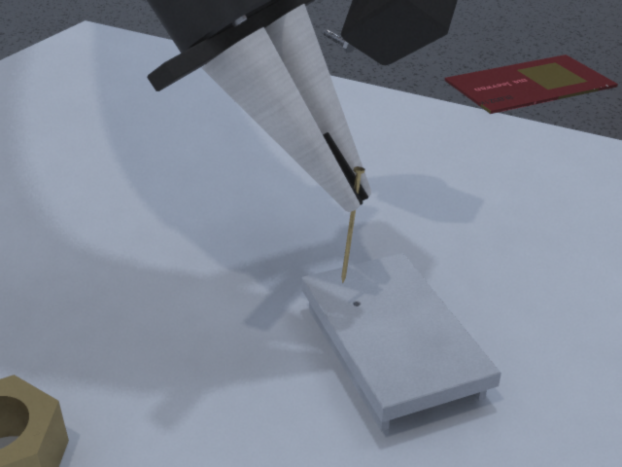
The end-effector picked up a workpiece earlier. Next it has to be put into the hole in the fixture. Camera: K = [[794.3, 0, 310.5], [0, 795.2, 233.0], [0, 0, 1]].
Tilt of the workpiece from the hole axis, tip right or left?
Left

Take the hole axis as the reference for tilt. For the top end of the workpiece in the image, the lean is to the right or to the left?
right

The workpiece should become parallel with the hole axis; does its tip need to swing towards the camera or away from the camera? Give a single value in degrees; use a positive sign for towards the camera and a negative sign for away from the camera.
-9

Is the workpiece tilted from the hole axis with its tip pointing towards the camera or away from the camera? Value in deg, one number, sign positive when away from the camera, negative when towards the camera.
-9

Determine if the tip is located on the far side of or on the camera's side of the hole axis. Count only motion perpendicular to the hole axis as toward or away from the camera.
Camera's side

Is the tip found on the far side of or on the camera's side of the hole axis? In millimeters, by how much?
2.2 mm to the camera's side

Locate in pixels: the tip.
(342,283)

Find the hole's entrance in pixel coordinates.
(356,303)

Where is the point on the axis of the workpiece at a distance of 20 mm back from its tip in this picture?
(349,237)

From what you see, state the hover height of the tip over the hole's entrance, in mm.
11.6

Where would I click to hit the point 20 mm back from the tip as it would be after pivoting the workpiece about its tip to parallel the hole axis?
(344,241)

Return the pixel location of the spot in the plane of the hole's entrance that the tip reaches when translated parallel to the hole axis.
(341,306)
